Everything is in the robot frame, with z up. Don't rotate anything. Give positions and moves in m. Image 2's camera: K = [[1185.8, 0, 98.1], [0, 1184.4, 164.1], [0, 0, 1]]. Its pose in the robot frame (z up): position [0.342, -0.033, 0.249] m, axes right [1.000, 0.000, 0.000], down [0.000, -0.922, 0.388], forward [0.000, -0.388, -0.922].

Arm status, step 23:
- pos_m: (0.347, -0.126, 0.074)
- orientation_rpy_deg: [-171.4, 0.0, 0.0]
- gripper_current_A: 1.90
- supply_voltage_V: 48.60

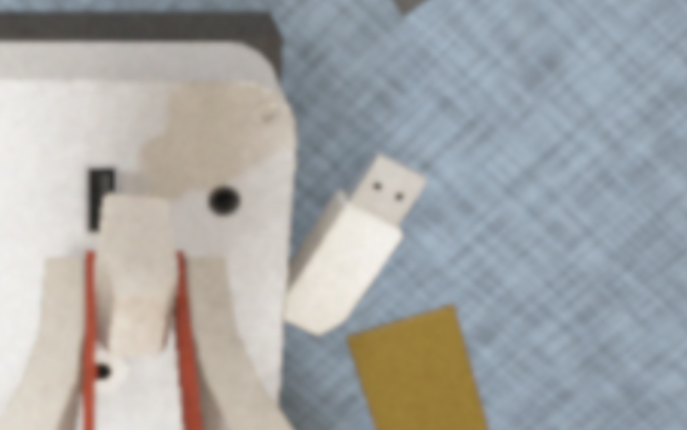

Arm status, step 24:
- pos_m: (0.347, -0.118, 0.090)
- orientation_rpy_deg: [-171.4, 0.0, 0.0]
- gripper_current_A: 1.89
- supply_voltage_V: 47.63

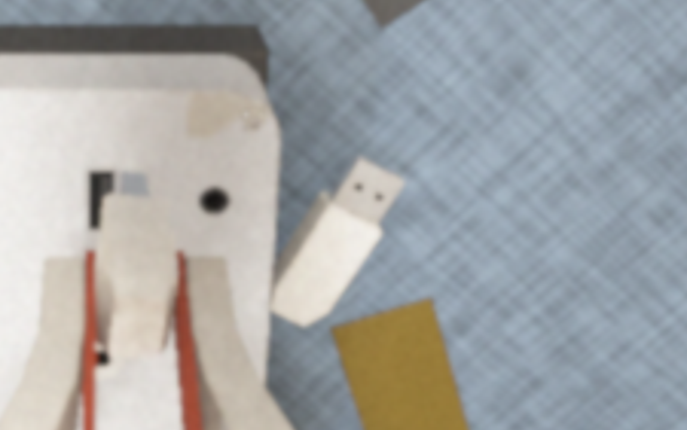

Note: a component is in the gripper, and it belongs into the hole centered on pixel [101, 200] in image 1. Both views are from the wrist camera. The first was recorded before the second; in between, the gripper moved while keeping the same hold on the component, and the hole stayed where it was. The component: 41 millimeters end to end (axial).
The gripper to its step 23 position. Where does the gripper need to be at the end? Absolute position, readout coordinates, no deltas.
(0.347, -0.126, 0.074)
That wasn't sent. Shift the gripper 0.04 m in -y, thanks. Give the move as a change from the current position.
(0.000, -0.040, 0.000)
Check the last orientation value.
[-171.4, 0.0, 0.0]
